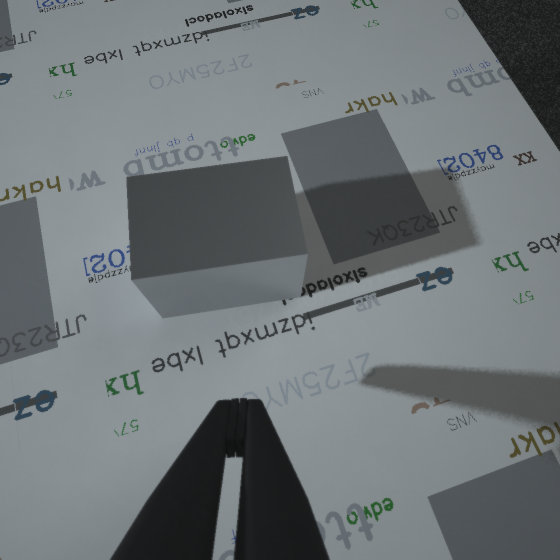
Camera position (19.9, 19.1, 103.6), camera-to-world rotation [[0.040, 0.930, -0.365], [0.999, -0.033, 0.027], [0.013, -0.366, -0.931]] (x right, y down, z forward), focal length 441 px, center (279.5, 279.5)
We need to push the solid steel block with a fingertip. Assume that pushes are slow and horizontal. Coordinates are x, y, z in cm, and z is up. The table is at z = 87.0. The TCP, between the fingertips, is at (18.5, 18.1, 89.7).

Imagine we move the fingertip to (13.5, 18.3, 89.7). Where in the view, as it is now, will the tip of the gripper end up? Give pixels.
(243, 256)

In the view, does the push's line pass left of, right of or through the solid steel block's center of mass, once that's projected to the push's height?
Right of it

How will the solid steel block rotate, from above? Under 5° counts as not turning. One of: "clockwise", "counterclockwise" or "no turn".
counterclockwise
